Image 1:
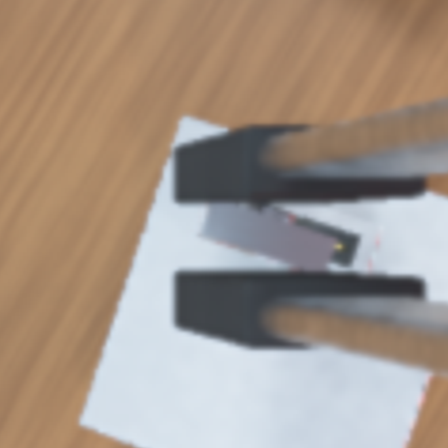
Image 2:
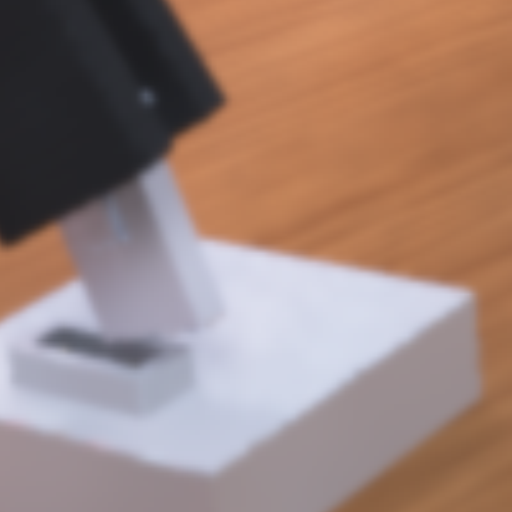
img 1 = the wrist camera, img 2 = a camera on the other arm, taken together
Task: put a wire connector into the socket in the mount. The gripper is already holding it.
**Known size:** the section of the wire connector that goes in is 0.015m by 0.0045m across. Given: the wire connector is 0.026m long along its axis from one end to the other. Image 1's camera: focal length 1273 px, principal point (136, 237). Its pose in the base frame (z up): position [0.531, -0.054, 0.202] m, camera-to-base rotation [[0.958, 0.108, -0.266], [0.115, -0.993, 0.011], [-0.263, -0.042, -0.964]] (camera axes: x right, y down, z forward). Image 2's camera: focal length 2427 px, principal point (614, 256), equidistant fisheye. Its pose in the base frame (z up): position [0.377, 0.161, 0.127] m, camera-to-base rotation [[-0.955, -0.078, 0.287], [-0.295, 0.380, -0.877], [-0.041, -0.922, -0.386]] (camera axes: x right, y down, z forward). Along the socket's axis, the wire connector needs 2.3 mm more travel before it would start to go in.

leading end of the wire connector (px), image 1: (244, 236)
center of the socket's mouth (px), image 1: (304, 235)
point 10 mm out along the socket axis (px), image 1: (294, 232)
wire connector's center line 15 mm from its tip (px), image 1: (257, 236)
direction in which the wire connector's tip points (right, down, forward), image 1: [-0.04, 0.00, 1.00]
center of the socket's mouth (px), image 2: (97, 346)
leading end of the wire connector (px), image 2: (166, 329)
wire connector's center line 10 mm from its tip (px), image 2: (132, 246)
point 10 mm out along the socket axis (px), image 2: (86, 262)
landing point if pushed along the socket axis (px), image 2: (169, 349)
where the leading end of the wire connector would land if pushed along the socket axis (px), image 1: (247, 237)
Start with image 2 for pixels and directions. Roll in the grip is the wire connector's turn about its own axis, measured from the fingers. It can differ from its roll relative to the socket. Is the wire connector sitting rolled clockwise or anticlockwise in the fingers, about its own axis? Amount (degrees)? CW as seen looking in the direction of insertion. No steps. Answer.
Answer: 19.1 degrees clockwise
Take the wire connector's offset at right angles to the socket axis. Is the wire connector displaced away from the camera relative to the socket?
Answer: No
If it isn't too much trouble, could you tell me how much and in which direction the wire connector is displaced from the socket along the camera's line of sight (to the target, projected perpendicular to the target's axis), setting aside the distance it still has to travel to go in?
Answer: 3 mm toward the camera
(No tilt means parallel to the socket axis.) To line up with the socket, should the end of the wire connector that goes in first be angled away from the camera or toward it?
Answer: away
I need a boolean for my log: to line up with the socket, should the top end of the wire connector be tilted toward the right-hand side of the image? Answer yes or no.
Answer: yes
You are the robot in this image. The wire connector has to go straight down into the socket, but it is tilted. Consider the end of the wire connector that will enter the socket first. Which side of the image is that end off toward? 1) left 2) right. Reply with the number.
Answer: 2
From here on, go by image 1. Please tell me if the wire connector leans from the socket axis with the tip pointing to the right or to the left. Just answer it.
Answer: left
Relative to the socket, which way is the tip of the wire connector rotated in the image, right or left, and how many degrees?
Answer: Left, 17.3 degrees
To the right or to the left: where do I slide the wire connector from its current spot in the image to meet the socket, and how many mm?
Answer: To the right, 8 mm
